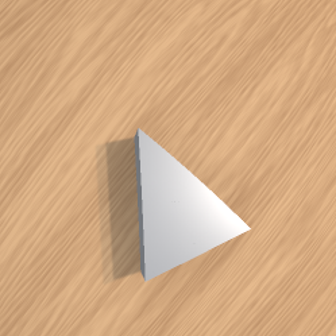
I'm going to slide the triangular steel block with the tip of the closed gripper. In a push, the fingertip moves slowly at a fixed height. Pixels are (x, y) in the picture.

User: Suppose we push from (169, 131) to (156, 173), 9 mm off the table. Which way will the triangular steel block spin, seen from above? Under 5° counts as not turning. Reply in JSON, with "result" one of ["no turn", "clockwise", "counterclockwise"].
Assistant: {"result": "counterclockwise"}
